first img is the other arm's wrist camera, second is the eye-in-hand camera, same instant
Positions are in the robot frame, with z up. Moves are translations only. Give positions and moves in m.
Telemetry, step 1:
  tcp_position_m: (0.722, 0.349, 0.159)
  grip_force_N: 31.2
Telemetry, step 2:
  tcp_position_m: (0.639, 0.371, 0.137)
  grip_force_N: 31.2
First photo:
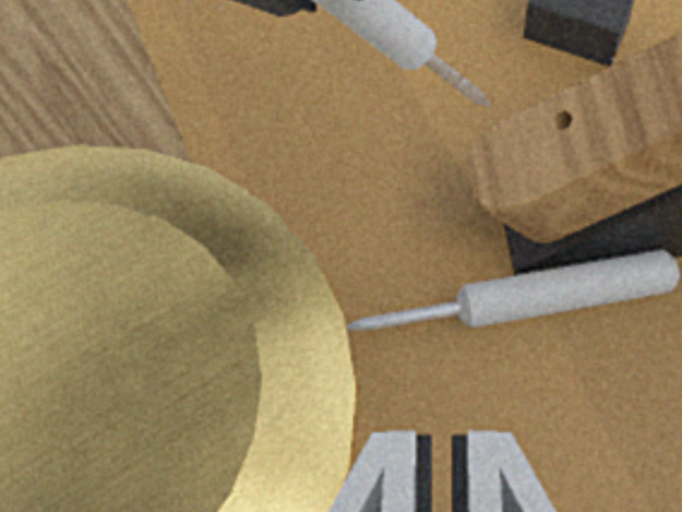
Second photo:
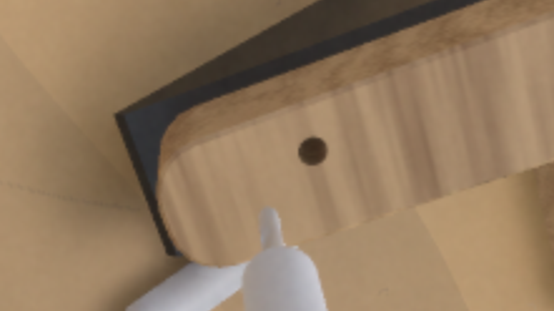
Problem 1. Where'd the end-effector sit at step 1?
(0.722, 0.349, 0.159)
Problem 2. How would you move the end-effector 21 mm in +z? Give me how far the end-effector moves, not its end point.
(0.000, 0.000, 0.021)
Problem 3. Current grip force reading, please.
31.2 N
